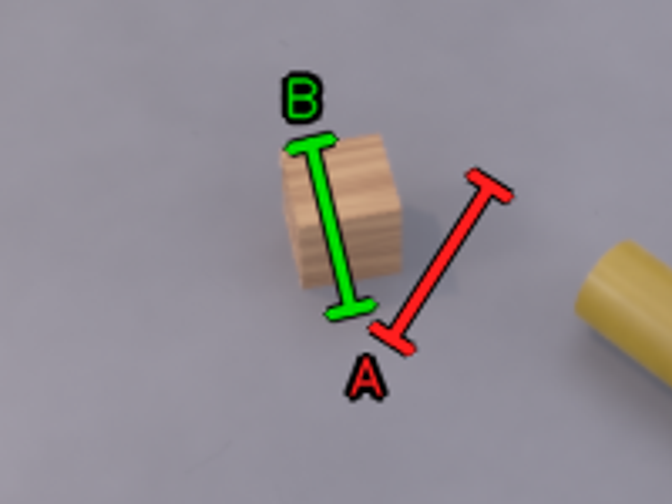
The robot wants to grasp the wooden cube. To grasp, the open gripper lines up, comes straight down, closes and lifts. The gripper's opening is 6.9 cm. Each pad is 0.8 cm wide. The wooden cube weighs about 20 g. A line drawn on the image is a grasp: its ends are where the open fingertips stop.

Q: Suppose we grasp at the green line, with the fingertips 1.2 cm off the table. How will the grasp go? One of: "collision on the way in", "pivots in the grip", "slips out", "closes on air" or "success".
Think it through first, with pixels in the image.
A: Open fingertips: [311, 143] and [350, 309]
Way in: clear.
The fingers overlap it by 2.0 cm from their tips.
Width at the pads: 3.1 cm
Once gripped, the pads press on it head-on.
Weight: about 20 g
Center of mass: [341, 211], 0.4 cm horizontally from the middle of where it's gripped
The pads can hold that.
Answer: success
